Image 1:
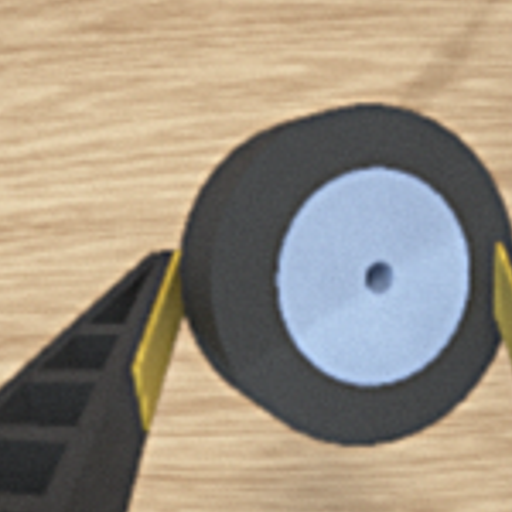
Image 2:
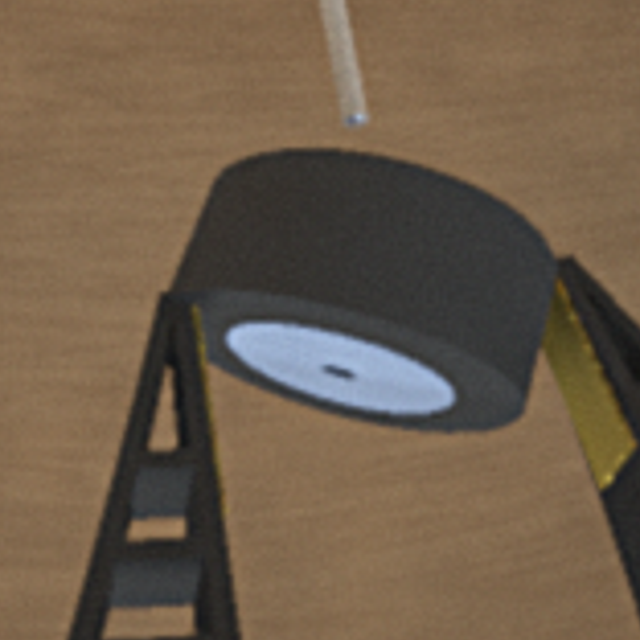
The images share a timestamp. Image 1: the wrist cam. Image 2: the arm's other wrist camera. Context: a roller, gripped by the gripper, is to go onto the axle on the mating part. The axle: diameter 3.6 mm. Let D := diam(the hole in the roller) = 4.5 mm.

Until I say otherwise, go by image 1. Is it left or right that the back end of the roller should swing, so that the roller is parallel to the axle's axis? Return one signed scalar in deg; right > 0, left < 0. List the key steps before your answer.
Leading end at (323,268)
10 mm back along its center line: (351,272)
If it were straight, that would be at (322,275)
The difference has a component of 29.3 px right
At about 6.98 px/mm, that's 29.3 / 6.98 = 4.2 mm
Its back end leans asin(4.2 / 10) = 25° that way, so its leading end points left
Answer: -25
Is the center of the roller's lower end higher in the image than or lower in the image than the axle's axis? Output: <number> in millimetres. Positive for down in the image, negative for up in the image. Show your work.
Leading end at (323,268), axle at (321,236)
Gap along the axis ≈ 18.7 mm
Pushed straight on, it lands at (325,257)
Its miss has a component of 21.1 px down in the image
Scale that way ≈ 5.61 px/mm
Offset = 21.1 / 5.61 = 3.8 mm
Answer: 3.8
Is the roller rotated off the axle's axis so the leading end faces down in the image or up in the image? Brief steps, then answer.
Leading end at (323,268)
10 mm back along its center line: (351,272)
If it were straight, that would be at (322,275)
The difference has a component of 2.1 px up in the image
At about 6.97 px/mm, that's 2.1 / 6.97 = 0.3 mm
Its back end leans asin(0.3 / 10) = 2° that way, so its leading end points down in the image
Answer: down
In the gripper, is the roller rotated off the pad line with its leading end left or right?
left
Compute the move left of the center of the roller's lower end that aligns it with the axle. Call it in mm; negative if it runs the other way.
0.7
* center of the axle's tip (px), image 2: (355,125)
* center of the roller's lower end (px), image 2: (381,239)
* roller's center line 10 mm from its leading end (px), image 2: (359,309)
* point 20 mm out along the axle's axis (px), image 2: (378,258)
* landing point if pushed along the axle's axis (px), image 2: (358,112)
